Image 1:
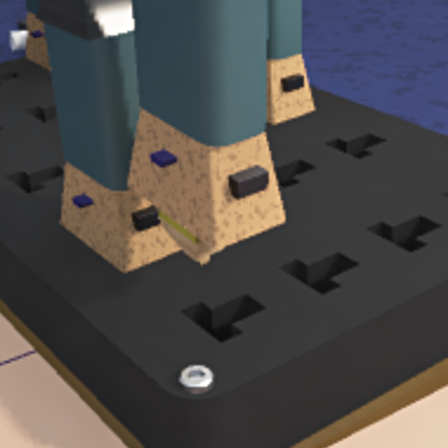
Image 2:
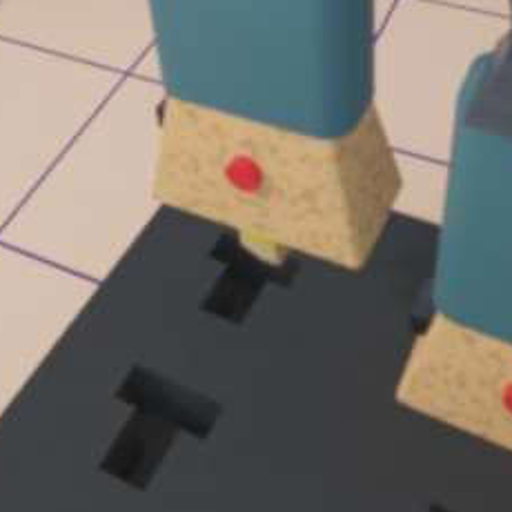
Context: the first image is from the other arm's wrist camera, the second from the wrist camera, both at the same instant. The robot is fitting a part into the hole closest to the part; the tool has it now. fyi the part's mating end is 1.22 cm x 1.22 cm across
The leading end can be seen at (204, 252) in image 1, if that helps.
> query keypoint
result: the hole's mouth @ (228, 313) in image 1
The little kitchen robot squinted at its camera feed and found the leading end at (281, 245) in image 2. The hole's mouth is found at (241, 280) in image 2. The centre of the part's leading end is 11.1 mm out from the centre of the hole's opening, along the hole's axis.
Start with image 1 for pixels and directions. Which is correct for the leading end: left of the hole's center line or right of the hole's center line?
left
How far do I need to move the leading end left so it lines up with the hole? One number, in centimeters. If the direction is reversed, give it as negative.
-0.39
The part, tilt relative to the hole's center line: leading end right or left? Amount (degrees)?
1° left
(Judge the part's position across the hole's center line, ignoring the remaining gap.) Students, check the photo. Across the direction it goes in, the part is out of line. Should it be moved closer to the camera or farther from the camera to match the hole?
Closer
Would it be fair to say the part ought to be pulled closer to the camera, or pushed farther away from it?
pulled
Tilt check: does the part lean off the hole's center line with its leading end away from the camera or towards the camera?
away
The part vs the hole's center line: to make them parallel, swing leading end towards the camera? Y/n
yes
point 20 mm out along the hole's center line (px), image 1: (224, 224)
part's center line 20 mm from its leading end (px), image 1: (201, 159)
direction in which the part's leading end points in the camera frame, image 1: [0.04, 0.81, 0.58]
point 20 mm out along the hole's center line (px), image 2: (235, 186)
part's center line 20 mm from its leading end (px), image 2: (271, 138)
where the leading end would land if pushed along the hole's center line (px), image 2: (283, 296)
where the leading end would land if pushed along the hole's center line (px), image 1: (208, 299)
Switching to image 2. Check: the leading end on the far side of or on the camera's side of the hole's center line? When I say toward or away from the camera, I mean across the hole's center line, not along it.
camera's side
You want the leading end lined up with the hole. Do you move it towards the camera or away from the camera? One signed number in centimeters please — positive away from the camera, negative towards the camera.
0.32
